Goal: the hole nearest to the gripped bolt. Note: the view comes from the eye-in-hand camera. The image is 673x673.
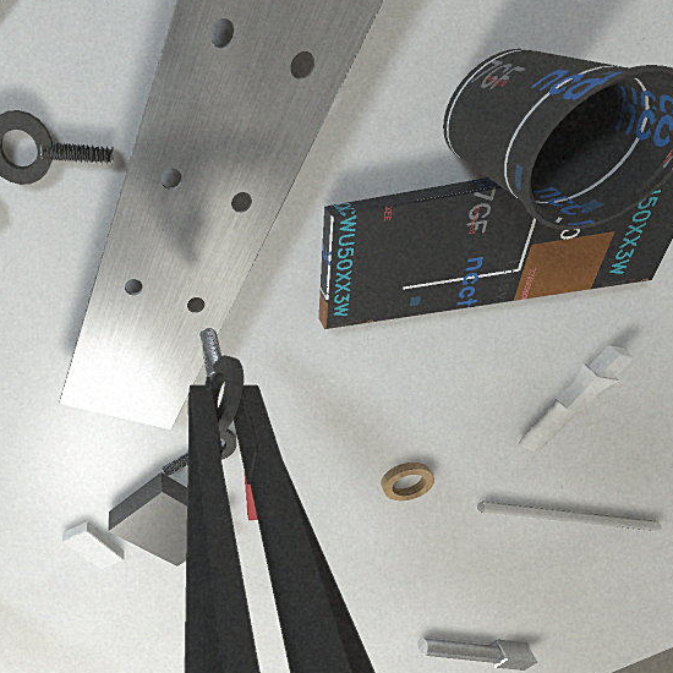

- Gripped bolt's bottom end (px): [207, 334]
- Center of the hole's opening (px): [196, 305]
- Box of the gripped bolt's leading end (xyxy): [199, 327, 216, 341]
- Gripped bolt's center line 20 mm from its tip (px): [215, 370]
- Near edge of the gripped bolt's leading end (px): [206, 327]
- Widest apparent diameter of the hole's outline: 18 px
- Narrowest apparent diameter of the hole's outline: 15 px
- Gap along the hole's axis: 28.5 mm
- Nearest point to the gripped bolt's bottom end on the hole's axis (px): [203, 347]
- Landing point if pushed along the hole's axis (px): [199, 293]
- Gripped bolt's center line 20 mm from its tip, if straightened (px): [214, 370]
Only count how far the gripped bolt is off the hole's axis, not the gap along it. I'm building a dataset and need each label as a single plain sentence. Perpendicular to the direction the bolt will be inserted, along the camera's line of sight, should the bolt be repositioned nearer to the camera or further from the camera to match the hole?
It should be repositioned further from the camera.
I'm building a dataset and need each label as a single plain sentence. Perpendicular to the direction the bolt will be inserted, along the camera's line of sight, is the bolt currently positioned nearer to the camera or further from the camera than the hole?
It is positioned nearer to the camera.
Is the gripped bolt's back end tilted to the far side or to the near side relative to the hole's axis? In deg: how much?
0°
